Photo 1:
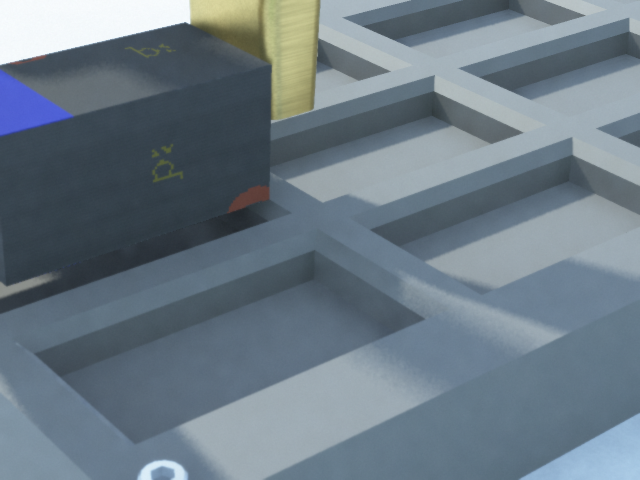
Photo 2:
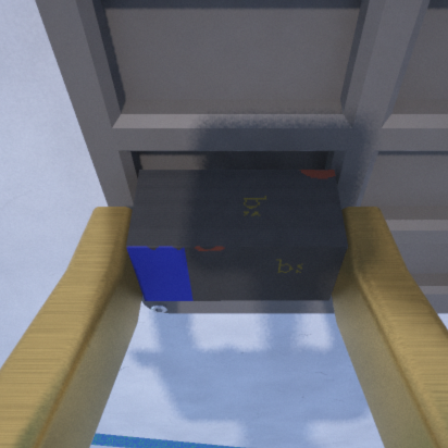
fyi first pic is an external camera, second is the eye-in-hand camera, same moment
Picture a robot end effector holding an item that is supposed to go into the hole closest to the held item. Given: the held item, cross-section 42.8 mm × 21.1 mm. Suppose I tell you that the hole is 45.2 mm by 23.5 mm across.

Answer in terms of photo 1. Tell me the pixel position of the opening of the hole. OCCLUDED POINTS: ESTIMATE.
[98, 223]
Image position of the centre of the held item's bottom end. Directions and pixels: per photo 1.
[105, 212]
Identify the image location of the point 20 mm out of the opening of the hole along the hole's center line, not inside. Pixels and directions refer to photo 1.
[91, 94]
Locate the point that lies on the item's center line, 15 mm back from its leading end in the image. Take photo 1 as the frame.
[101, 115]
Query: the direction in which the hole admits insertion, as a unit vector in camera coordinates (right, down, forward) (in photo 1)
[-0.03, 0.88, 0.48]
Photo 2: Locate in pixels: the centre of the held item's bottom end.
[236, 201]
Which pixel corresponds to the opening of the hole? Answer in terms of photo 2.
[232, 194]
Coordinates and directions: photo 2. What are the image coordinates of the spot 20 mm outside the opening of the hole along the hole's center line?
[232, 263]
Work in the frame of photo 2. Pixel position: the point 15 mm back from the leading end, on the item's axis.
[237, 252]
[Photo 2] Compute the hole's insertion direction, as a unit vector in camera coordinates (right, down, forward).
[0.00, -0.82, 0.57]
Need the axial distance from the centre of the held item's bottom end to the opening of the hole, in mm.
1.8 mm
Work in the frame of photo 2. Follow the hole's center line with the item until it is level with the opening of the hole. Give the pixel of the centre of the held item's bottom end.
[236, 196]
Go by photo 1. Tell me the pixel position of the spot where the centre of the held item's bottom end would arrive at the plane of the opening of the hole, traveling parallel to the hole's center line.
[106, 223]
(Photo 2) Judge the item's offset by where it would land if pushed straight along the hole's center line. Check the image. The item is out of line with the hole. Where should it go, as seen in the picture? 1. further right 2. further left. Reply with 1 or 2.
2
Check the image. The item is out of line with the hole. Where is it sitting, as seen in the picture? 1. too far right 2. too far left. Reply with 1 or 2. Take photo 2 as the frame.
1
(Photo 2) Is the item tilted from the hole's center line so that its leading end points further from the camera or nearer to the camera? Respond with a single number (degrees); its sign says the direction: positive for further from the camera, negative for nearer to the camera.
0
